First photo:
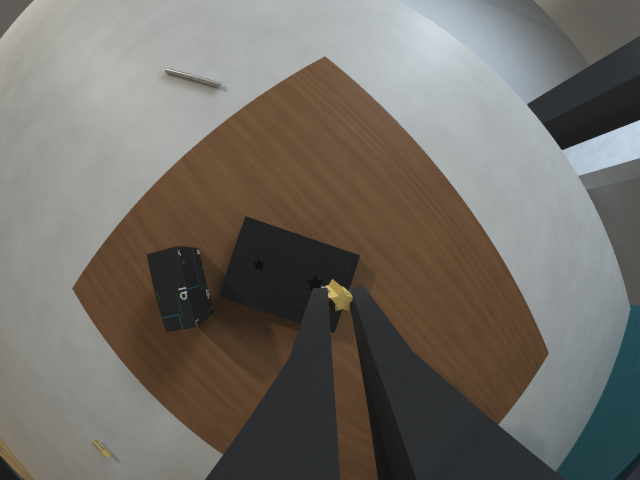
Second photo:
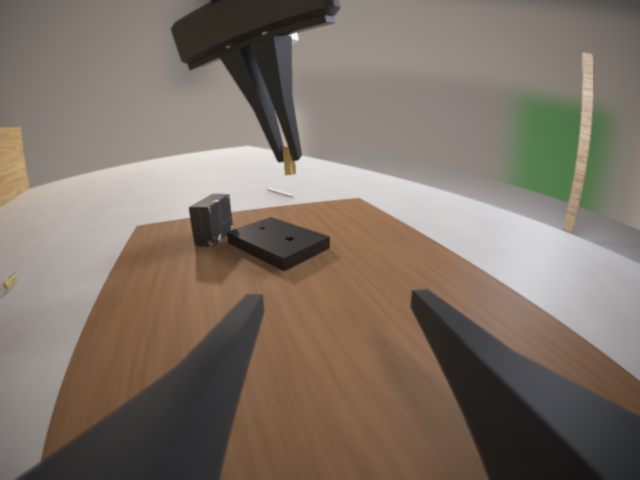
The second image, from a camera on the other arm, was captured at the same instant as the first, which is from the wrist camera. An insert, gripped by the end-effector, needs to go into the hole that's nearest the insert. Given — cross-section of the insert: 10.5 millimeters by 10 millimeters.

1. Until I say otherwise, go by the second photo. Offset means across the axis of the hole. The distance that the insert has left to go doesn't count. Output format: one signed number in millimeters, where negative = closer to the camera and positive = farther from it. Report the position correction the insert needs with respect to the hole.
-2.6

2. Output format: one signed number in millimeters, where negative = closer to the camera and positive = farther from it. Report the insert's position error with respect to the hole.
2.6

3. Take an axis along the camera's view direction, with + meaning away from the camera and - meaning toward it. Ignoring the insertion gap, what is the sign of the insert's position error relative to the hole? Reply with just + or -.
+

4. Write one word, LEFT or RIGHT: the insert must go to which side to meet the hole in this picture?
LEFT

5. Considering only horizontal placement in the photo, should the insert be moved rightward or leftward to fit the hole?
It should be moved leftward.

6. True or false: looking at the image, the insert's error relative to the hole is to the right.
True
